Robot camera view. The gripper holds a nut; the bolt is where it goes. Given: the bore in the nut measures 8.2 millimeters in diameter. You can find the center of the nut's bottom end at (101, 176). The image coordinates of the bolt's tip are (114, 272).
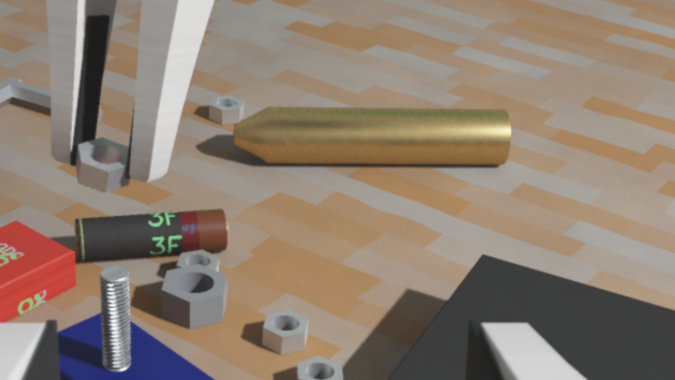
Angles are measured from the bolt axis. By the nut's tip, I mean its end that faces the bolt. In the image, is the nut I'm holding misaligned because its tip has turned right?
No
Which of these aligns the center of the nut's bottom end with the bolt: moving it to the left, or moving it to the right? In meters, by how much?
0.003 m right
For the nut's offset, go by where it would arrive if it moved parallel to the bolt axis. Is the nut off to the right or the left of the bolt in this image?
The left
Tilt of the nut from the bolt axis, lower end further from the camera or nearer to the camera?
further
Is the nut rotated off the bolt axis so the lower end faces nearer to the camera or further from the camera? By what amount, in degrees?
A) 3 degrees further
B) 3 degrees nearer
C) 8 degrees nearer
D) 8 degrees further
D
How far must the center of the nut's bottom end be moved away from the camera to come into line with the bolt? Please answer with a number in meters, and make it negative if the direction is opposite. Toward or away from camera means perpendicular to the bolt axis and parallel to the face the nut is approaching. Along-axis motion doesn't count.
0.000
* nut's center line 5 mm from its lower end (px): (104, 160)
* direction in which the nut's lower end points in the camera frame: [-0.20, 0.76, 0.61]
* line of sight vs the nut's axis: 54 degrees
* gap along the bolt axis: 0.029 m
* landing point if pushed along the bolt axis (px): (104, 274)
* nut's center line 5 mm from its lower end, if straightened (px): (101, 158)
